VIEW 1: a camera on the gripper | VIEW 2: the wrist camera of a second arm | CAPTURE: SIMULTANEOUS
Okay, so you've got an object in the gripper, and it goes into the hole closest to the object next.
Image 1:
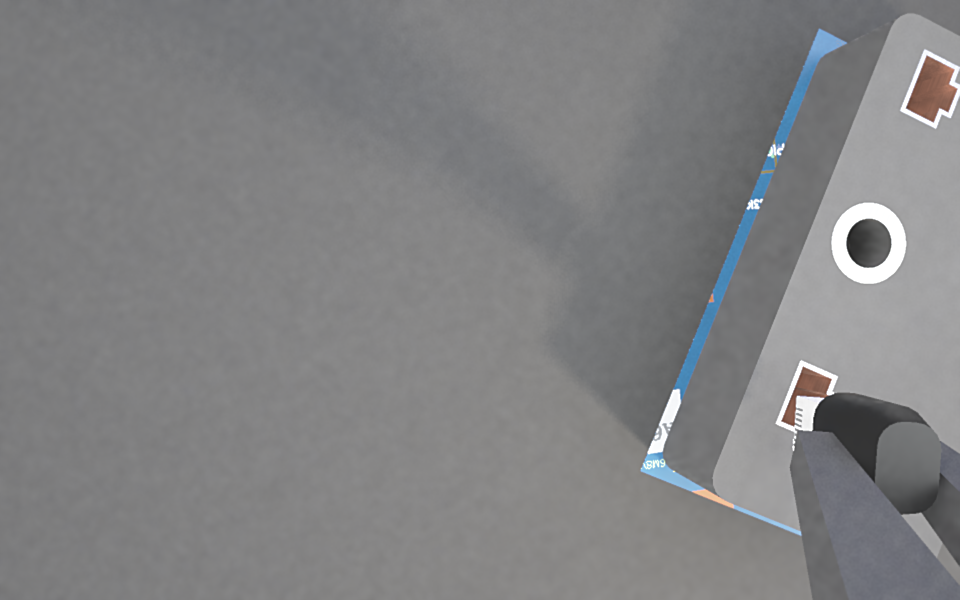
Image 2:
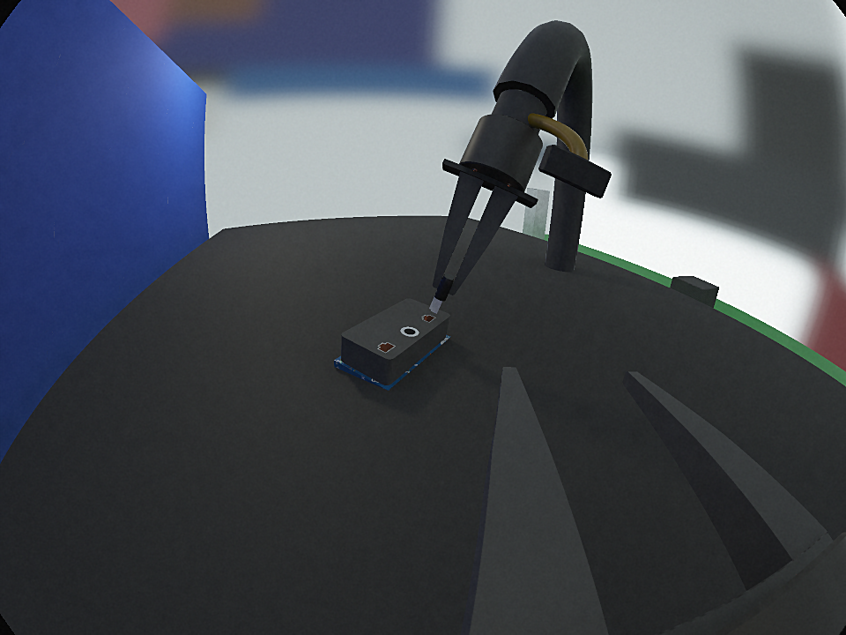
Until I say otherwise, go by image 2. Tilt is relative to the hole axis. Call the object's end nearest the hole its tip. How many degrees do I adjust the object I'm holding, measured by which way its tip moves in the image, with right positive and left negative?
12°
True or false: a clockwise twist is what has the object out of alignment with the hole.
False
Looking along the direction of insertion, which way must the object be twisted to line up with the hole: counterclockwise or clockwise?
clockwise
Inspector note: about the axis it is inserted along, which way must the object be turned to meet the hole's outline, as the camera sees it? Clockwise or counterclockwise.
clockwise
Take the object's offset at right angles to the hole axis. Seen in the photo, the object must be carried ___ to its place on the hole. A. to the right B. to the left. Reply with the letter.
B
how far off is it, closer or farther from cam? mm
farther, 3.9 mm
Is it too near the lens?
No
